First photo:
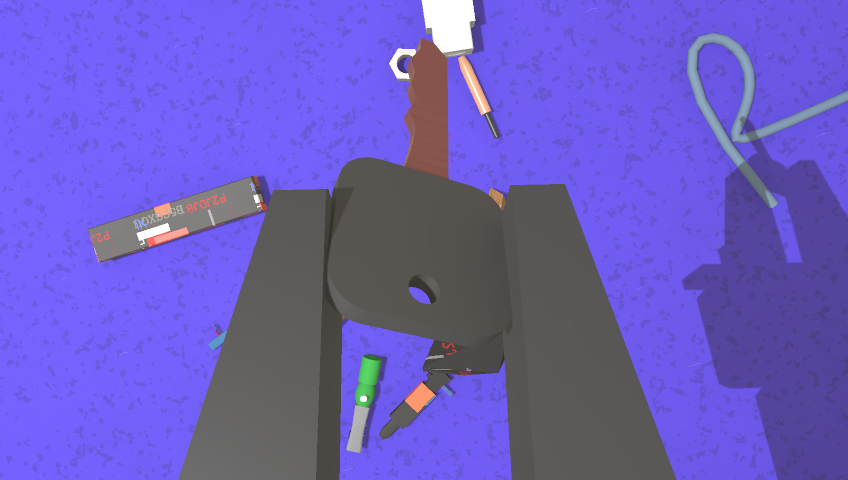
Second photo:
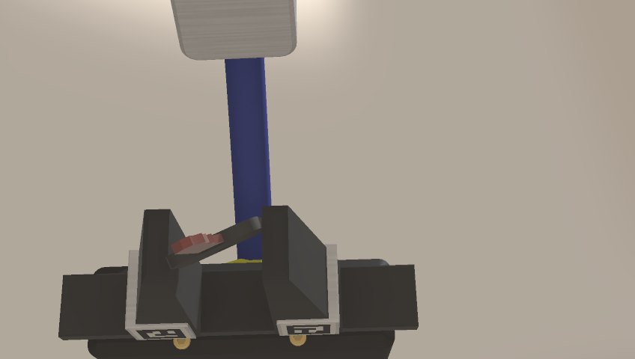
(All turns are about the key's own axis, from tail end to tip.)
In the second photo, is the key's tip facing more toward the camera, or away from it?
Toward

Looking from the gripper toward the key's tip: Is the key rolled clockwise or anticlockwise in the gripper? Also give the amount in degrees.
Clockwise, 22.7°

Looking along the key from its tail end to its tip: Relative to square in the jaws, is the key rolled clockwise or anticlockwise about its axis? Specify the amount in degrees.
Clockwise, 22.7°
